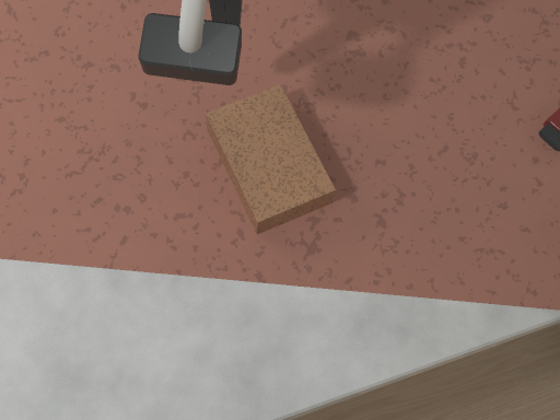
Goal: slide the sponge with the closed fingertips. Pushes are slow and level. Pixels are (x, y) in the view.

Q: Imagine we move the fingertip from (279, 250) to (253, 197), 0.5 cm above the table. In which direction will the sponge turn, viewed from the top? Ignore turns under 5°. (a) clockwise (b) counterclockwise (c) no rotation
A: a

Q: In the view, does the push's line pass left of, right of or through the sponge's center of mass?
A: Left of it

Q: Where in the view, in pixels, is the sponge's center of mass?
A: (268, 158)

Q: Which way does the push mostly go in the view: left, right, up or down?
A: up
